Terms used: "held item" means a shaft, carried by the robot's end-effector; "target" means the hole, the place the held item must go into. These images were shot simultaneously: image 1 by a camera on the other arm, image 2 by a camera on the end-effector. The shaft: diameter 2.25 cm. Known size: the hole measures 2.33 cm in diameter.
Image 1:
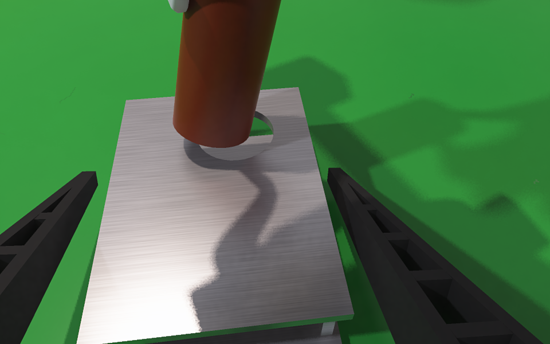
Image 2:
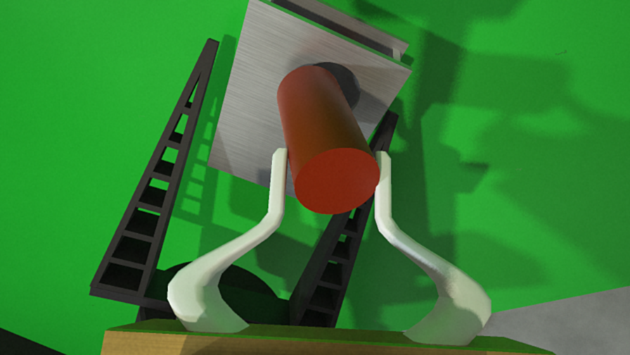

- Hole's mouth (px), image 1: [235, 132]
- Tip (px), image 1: [212, 125]
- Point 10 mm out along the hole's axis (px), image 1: [232, 106]
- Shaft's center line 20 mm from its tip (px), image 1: [222, 61]
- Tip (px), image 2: [308, 96]
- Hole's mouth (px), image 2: [328, 92]
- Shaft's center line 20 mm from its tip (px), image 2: [318, 126]
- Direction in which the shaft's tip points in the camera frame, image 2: [-0.17, -0.64, 0.75]
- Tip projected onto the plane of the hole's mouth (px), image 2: [310, 88]
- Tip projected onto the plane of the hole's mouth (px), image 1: [214, 137]
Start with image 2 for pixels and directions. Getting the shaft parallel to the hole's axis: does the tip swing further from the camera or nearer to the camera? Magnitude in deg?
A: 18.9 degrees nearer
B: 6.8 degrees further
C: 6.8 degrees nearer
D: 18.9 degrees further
C
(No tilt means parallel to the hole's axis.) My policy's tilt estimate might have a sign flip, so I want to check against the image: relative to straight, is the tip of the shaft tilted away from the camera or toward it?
The tip is tilted away from the camera.
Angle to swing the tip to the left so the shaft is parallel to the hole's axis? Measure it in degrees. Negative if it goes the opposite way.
-16.5
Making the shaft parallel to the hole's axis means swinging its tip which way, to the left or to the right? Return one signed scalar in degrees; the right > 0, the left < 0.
16.5
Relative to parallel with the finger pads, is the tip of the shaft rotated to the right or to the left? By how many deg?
13.1 degrees left
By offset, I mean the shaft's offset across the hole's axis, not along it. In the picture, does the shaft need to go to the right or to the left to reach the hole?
It needs to go to the right.
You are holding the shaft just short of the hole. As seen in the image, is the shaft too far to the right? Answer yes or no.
No
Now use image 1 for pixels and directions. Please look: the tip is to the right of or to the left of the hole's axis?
Left
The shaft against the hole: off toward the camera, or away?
toward the camera
